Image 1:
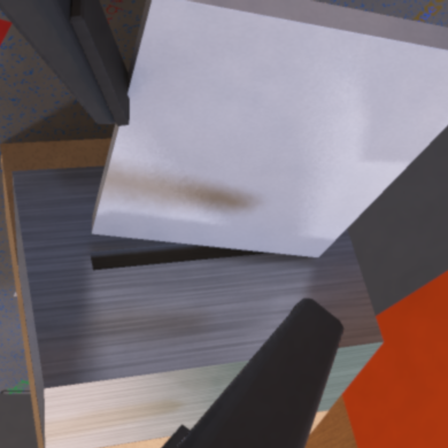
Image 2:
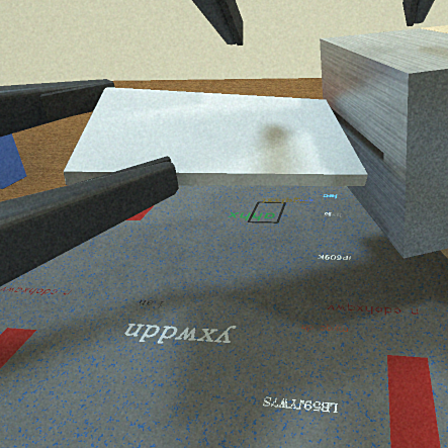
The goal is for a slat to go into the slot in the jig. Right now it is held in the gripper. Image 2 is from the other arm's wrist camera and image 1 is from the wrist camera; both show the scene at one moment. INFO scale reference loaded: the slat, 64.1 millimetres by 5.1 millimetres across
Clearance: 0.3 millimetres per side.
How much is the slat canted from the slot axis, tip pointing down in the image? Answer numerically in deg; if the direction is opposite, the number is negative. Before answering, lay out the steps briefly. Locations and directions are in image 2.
Tip at [342, 136]
50 mm back along its center line: [225, 132]
If it were straight, that would be at [226, 155]
The difference has a component of 22.1 px up in the image
At about 2.48 px/mm, that's 22.1 / 2.48 = 8.9 mm
Its rear end leans asin(8.9 / 50) = 10° that way, so its tip points down in the image
Final answer: 10
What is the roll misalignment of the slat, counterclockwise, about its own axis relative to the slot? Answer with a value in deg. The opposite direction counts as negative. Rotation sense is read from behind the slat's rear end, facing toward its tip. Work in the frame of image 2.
-11
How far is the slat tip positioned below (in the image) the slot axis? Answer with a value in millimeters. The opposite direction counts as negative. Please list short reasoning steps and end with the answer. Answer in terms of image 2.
Tip at [342, 136], slot at [352, 132]
Gap along the axis ≈ 4.3 mm
Pushed straight in, it lands at [352, 135]
Its miss has a component of 3.0 px down in the image
Scale that way ≈ 2.31 px/mm
Offset = 3.0 / 2.31 = 1.3 mm
Final answer: 1.3
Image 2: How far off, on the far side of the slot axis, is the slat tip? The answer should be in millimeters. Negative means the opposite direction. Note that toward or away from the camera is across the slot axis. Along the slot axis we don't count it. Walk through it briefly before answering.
Image 2: tip at [342, 136], slot at [352, 132]
Image 1: tip at [209, 237], slot at [207, 250]
Let g be the gap along the axis, d the offset away from image 2's camera, and s the offset downward in image 2
s ≈ 1.3 mm
In image 2 it looks 4.3 mm out along the axis: 0.95 g + 0.32 d = 4.3
In image 1 it looks -0.5 mm across the axis (right is positive): 0.66 d - 0.75 s = -0.5
Solving: g = 4.3 mm, d = 0.7 mm
Final answer: 0.7
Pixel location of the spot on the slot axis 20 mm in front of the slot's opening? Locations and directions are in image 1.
[219, 210]
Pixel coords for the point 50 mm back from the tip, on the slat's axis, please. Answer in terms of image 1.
[259, 154]
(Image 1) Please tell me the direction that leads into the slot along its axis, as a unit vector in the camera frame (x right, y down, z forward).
[-0.23, 0.44, 0.87]
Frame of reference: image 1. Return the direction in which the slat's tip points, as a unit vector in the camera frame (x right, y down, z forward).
[-0.30, 0.27, 0.91]
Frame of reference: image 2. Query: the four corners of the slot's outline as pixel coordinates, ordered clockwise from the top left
[329, 106], [383, 153], [383, 167], [330, 117]
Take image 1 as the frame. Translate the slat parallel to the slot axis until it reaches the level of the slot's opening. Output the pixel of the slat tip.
[206, 245]
